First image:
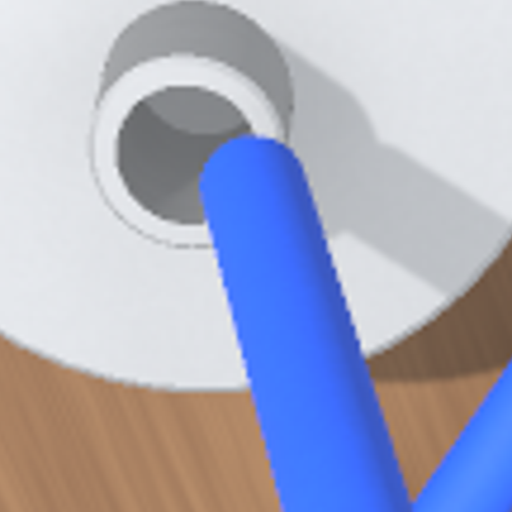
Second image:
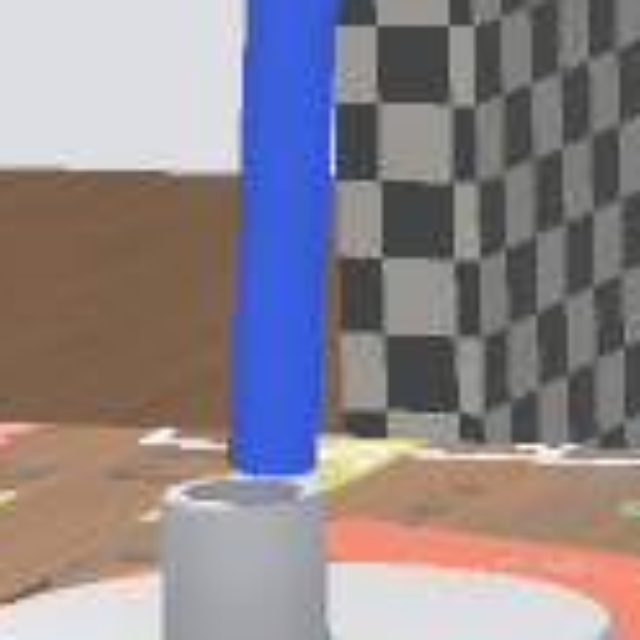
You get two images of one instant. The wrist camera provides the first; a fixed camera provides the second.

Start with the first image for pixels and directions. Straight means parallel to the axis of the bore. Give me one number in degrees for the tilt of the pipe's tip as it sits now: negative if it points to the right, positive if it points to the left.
+9.5°

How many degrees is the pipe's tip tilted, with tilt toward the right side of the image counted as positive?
-9.5°

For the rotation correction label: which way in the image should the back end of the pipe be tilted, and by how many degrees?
Left, 9.5°

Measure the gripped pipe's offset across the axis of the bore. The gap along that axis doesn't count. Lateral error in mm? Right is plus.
4 mm

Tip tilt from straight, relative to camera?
2.2° toward the camera.
